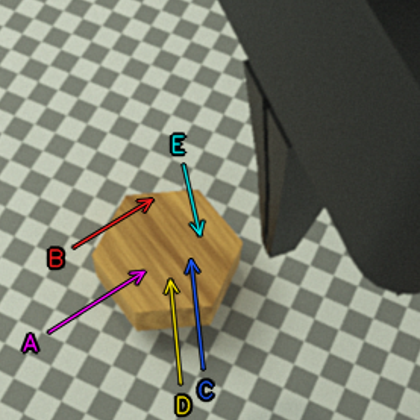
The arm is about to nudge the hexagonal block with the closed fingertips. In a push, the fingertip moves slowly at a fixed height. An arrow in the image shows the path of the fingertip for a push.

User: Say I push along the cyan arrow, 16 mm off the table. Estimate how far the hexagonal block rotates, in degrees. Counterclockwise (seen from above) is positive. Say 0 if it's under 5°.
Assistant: -19
